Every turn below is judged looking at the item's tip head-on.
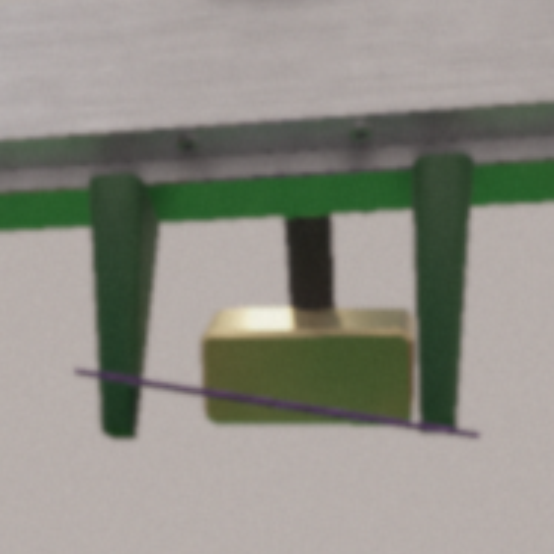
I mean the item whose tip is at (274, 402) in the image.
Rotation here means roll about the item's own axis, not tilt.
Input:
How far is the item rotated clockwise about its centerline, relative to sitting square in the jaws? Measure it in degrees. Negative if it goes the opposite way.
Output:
10
